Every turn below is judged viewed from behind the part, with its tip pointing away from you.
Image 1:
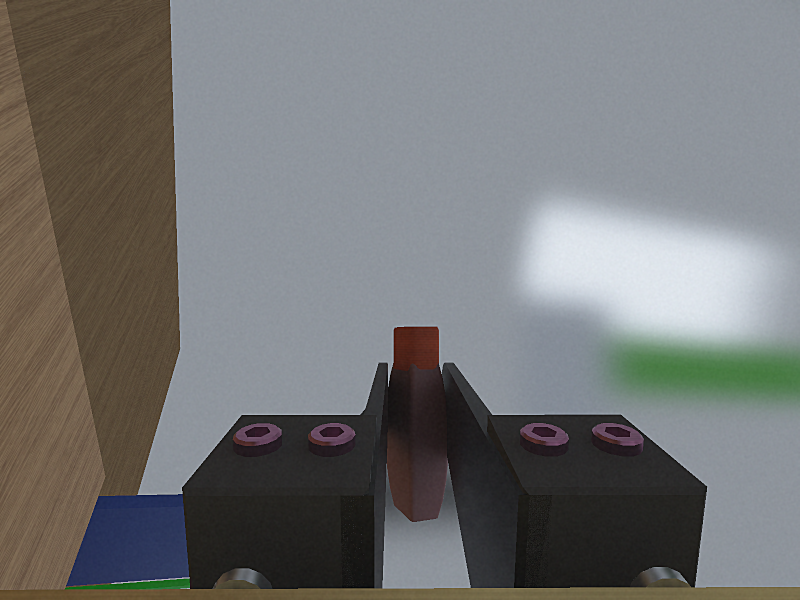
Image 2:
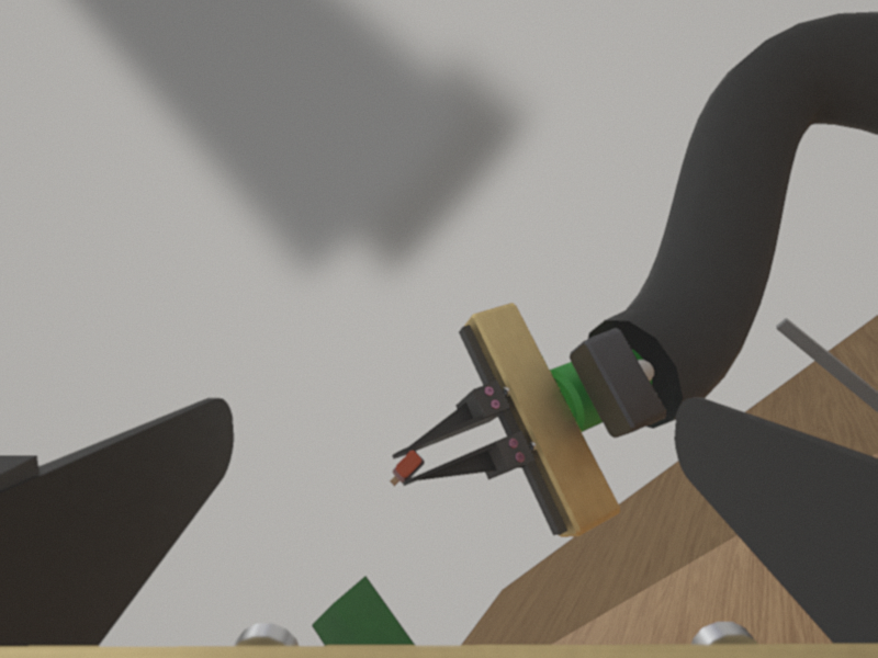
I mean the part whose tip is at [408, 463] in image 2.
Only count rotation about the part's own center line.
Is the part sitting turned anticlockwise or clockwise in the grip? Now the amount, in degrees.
clockwise, 21°

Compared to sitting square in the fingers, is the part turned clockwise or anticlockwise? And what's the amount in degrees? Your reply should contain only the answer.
clockwise, 21°
